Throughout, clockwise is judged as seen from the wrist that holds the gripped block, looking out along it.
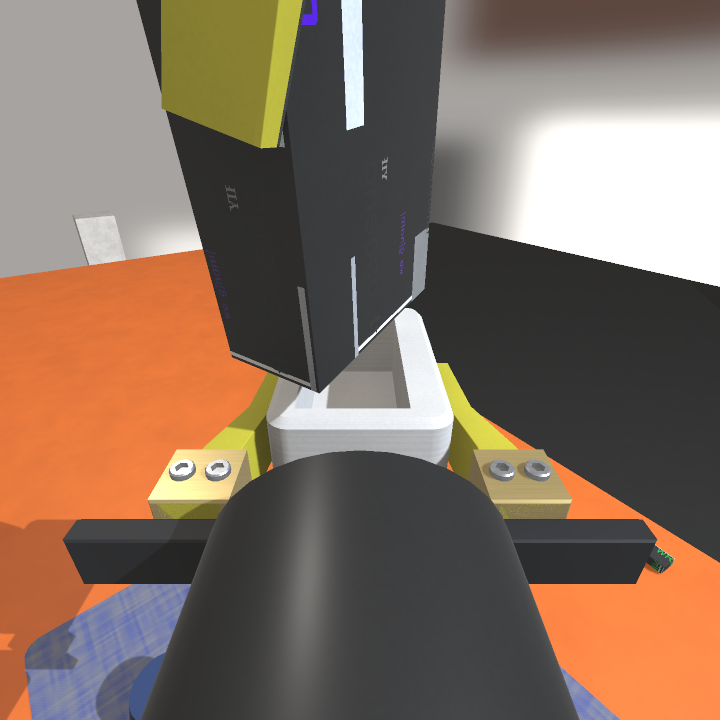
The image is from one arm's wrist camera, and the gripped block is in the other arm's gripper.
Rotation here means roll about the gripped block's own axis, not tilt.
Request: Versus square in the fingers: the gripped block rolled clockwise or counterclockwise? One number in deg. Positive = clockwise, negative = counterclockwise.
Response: +14
